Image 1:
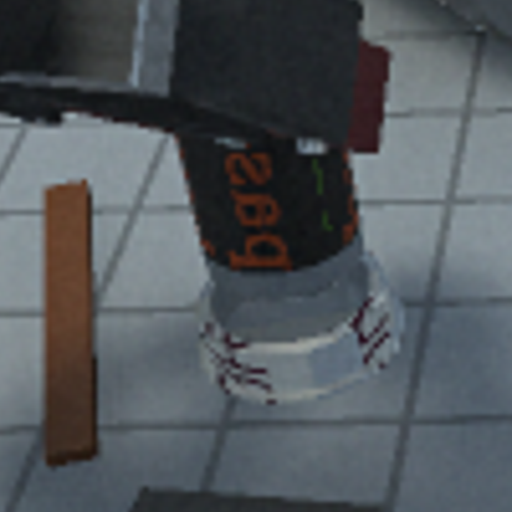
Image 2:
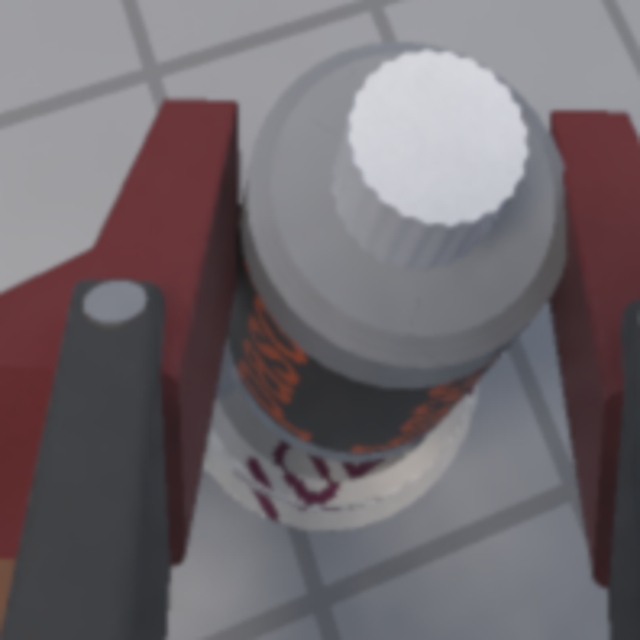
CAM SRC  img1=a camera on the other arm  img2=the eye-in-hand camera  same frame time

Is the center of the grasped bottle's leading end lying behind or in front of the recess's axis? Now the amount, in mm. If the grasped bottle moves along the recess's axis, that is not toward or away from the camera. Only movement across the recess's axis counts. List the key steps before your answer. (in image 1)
Lower end at (287, 262), recess at (291, 291)
Gap along the axis ≈ 7.0 mm
Pushed straight in, it lands at (295, 291)
Its miss has a component of 1.4 px toward the viewer
Scale that way ≈ 3.27 px/mm
Offset = 1.4 / 3.27 = 0.4 mm
Answer: 0.4 mm in front

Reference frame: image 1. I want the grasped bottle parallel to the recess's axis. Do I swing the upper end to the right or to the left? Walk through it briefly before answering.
Lower end at (287, 262)
20 mm back along its center line: (268, 168)
If it were straight, that would be at (263, 172)
The difference has a component of 6.2 px to the right
At about 5.8 px/mm, that's 6.2 / 5.8 = 1.1 mm
Its upper end leans asin(1.1 / 20) = 3° that way, so its lower end points to the left
Answer: Left

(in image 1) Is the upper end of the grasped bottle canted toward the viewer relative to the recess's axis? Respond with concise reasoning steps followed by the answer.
If it were straight, the grasped bottle would be seen about 54° from end-on
It's seen about 57° from end-on
Its upper end leans 57 - 54 = 3° away from the viewer, so its lower end points toward the viewer
Answer: No

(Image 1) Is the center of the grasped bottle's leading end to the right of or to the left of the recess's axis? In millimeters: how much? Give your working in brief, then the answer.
Lower end at (287, 262), recess at (291, 291)
Gap along the axis ≈ 7.0 mm
Pushed straight in, it lands at (295, 291)
Its miss has a component of 3.7 px to the right
Scale that way ≈ 5.47 px/mm
Offset = 3.7 / 5.47 = 0.7 mm
Answer: 0.7 mm right
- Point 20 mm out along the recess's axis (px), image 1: (267, 204)
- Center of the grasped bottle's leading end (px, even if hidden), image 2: (346, 328)
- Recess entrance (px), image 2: (333, 339)
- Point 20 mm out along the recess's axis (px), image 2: (352, 307)
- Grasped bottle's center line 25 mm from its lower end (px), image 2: (376, 265)
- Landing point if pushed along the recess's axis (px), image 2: (339, 338)

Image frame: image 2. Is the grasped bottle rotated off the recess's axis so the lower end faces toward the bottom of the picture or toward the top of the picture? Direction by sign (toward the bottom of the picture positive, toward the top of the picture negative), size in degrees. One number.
4
